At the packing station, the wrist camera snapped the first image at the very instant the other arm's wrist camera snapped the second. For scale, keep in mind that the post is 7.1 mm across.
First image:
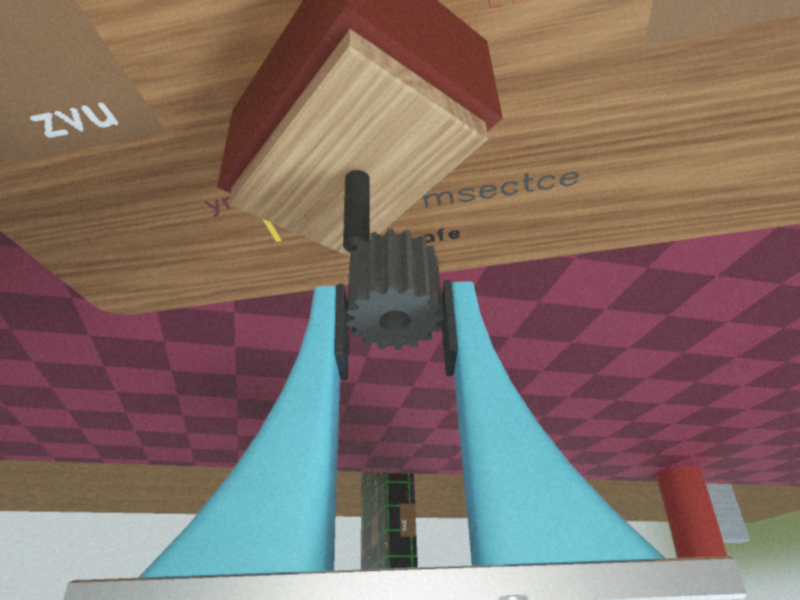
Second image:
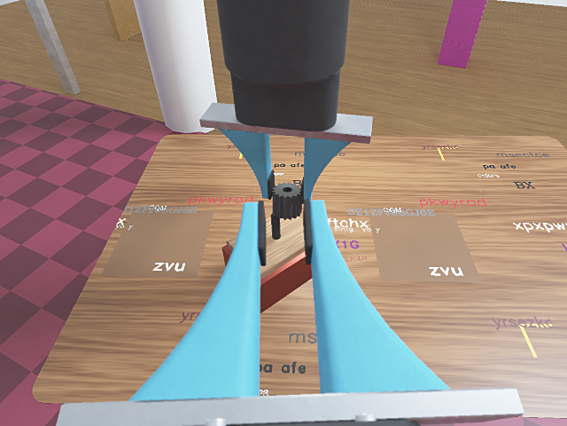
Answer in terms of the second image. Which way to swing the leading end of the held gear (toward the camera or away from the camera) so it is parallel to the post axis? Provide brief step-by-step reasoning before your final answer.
If it were straight, the held gear would be seen about 47° from end-on
It's seen about 56° from end-on
Its back end leans 56 - 47 = 9° away from the camera, so its leading end points toward the camera
=> Away

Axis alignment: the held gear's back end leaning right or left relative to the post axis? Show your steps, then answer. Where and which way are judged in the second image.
Leading end at (287, 211)
10 mm back along its center line: (287, 200)
If it were straight, that would be at (286, 201)
The difference has a component of 0.5 px right
At about 1.35 px/mm, that's 0.5 / 1.35 = 0.4 mm
Its back end leans asin(0.4 / 10) = 2° that way, so its leading end points left
=> Right

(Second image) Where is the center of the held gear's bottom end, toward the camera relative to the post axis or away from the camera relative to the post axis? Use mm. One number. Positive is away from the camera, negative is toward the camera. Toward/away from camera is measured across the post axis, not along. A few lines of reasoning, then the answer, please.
The second image: leading end at (287, 211), post at (275, 214)
The first image: leading end at (393, 262), post at (356, 250)
Let g be the gap along the axis, d the offset away from the second image's camera, and s the offset to the right in the second image
s ≈ 9.1 mm
In the second image it looks 1.3 mm out along the axis: 0.73 g + 0.68 d - 0.01 s = 1.3
In the first image it looks 2.8 mm out along the axis: 0.79 g - 0.58 d - 0.2 s = 2.8
Solving: g = 4.1 mm, d = -2.4 mm
=> -2.4
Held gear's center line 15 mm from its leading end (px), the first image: (394, 306)
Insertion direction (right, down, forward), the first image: [-0.03, -0.84, 0.54]
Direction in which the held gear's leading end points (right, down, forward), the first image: [-0.02, -0.74, 0.67]
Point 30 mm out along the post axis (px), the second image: (273, 183)
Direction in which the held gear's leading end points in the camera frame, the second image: [-0.01, 0.83, 0.55]
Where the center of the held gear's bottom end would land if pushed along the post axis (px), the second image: (287, 215)
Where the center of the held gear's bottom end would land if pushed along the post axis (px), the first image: (393, 249)
